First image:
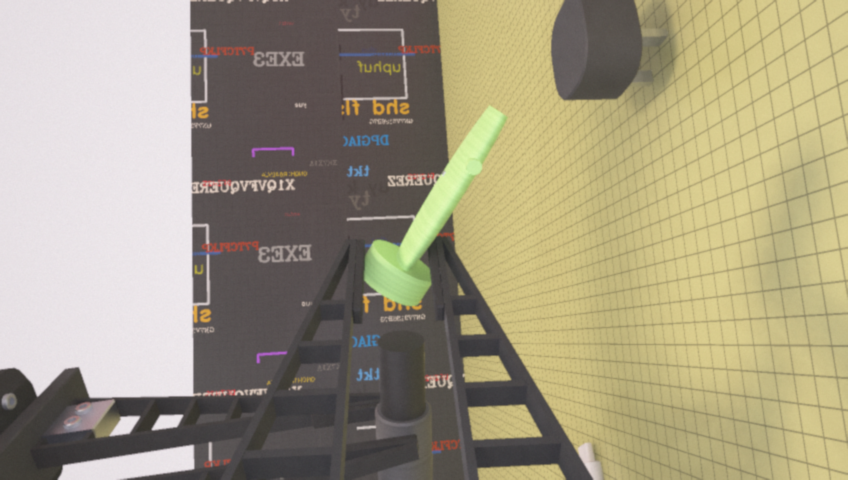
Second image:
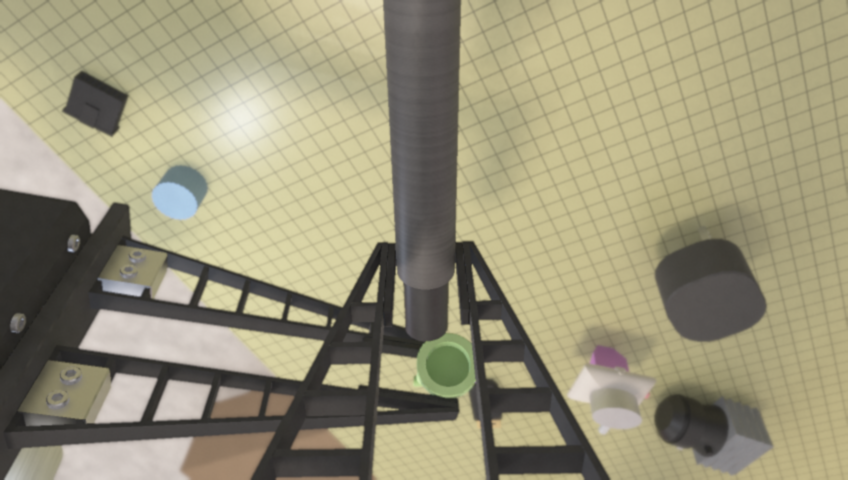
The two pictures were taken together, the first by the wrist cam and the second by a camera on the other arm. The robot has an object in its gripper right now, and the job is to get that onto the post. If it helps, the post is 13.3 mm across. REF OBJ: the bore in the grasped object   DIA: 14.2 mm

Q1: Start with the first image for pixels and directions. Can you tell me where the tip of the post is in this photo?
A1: [401, 340]
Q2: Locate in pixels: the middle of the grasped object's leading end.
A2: [388, 285]
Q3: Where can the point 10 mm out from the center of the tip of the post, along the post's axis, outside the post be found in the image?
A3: [399, 308]
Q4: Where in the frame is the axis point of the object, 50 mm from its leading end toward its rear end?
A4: [484, 134]
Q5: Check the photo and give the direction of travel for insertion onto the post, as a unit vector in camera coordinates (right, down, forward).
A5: [0.02, 0.95, 0.31]
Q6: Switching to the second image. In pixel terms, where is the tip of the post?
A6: [426, 325]
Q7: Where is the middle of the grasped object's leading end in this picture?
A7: [448, 364]
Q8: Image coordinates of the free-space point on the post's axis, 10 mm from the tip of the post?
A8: [427, 347]
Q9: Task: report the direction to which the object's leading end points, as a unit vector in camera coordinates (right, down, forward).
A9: [-0.01, -0.33, -0.94]
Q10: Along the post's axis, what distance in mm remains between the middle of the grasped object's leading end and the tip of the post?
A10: 14 mm
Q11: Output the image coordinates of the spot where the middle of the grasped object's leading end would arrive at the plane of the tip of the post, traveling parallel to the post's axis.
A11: [448, 332]
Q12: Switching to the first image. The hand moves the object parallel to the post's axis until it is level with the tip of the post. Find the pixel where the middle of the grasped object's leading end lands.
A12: [390, 330]
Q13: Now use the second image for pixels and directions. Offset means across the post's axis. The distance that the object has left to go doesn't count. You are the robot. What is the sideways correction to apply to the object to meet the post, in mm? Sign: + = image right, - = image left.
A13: -7 mm
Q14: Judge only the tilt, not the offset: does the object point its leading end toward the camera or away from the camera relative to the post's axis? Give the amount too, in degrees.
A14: Toward, 33°
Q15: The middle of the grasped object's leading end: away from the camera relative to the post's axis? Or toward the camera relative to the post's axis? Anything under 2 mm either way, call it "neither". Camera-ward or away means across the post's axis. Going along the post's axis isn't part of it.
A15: Toward
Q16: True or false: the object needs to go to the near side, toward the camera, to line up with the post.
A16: False
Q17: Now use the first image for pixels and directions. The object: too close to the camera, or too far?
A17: Too far
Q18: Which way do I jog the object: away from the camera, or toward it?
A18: toward
